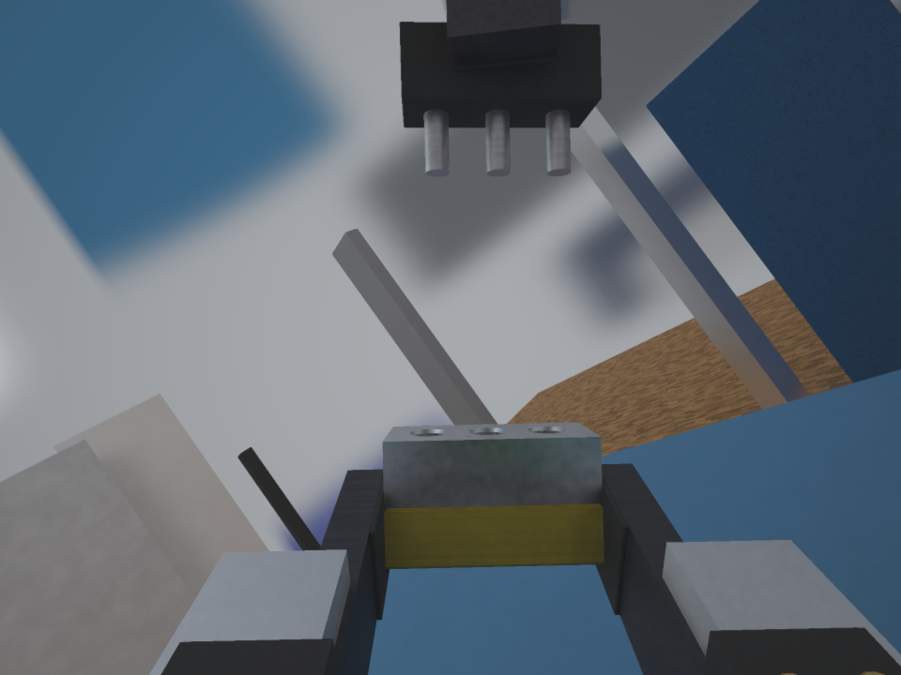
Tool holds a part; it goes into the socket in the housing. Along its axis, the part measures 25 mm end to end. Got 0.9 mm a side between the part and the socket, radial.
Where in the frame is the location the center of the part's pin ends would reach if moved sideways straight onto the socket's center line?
[482, 179]
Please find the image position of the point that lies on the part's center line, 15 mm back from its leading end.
[496, 96]
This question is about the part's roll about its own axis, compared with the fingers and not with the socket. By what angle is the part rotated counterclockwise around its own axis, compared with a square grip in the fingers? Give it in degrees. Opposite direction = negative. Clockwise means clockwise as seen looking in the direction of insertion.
12
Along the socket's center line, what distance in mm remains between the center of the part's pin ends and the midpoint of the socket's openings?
51.3 mm
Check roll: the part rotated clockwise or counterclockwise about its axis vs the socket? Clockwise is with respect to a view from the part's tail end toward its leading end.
Counterclockwise
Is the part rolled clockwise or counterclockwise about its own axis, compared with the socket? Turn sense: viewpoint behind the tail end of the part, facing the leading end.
Counterclockwise
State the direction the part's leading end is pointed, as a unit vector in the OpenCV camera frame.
[0.03, 1.00, 0.01]
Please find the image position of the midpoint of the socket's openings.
[488, 431]
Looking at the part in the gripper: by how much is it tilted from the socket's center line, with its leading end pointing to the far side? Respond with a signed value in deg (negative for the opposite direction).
1
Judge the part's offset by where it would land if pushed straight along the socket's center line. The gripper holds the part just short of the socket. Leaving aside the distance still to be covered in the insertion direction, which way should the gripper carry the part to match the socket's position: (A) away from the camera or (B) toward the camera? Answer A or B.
A
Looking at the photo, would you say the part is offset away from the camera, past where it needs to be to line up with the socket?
No
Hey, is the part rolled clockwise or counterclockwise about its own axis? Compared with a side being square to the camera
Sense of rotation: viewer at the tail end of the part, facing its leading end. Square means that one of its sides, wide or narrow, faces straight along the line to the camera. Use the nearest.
Counterclockwise
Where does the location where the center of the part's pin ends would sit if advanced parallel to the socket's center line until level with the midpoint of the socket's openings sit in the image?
[505, 434]
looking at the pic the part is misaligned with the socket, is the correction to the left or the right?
to the left
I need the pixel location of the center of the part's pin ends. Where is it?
[498, 173]
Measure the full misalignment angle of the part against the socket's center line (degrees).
1
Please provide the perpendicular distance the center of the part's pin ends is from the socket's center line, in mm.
4.8
